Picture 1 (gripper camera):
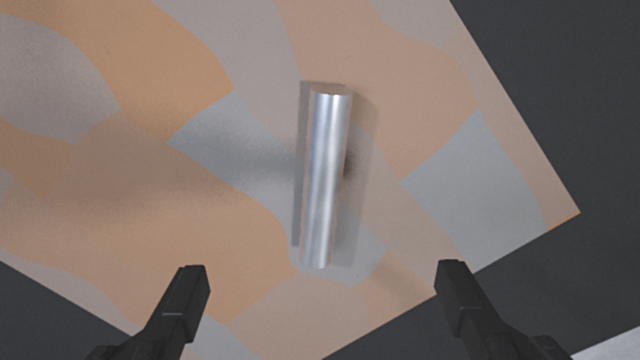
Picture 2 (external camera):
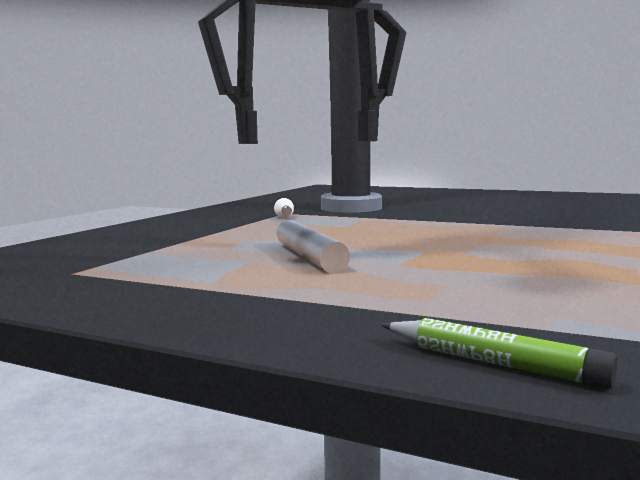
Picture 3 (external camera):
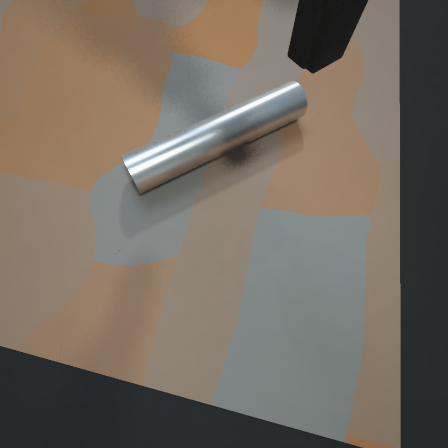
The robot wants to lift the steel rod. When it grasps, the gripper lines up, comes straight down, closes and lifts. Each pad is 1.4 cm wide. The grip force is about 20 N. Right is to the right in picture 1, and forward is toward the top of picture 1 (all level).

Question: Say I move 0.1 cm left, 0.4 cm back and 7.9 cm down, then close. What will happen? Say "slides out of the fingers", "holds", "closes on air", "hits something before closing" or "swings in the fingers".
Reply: slides out of the fingers

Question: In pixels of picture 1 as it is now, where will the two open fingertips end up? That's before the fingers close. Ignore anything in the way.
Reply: (240, 195) and (395, 191)
